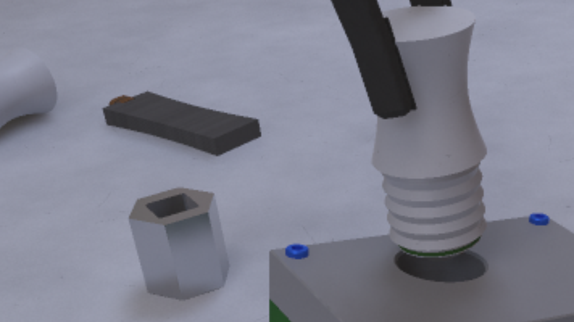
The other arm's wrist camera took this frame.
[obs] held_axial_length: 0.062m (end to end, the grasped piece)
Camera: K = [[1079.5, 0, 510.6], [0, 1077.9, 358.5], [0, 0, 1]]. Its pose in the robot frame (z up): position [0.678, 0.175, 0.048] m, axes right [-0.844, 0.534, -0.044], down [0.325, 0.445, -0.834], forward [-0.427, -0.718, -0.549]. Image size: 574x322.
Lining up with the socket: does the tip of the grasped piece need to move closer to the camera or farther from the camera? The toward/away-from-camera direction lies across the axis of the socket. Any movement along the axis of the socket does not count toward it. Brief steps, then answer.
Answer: Tip at (440, 253), socket at (441, 262)
Gap along the axis ≈ 1.0 mm
Pushed straight in, it lands at (440, 256)
Its miss has a component of 6.1 px farther from the camera
Scale that way ≈ 1.46 px/mm
Offset = 6.1 / 1.46 = 4.2 mm
=> Closer
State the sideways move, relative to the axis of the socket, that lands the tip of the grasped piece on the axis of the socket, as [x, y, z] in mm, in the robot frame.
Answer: [1.8, 3.7, 0.3]
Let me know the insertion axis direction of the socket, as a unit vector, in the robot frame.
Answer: [0.17, 0.00, -0.99]
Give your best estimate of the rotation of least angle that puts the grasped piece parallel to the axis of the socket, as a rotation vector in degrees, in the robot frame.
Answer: [-1, -11, 0]
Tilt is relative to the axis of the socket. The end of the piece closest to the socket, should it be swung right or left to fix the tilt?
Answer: It should be swung left.
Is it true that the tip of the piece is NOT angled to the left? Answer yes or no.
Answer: yes
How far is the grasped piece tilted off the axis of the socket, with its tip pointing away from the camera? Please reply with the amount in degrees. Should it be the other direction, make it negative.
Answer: 5
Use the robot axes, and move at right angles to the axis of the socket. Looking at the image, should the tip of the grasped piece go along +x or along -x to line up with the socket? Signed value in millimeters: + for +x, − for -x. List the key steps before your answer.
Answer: Move right ≈ 0.4 mm, along [-0.84, 0.51, -0.15]
Move farther from the camera ≈ -4.2 mm, along [-0.51, -0.86, -0.09]
x: 0.4 × -0.84 + -4.2 × -0.51 = 1.8 mm
=> 1.8
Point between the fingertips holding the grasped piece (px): (425, 91)
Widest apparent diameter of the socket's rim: 89 px
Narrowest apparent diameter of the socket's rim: 35 px
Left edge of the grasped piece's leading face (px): (423, 254)
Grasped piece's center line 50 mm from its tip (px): (419, 71)
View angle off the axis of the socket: 67°
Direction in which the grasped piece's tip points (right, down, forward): [0.07, 0.84, 0.54]
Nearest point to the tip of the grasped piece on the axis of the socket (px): (441, 259)
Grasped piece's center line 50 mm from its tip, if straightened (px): (455, 67)
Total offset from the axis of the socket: 4.2 mm
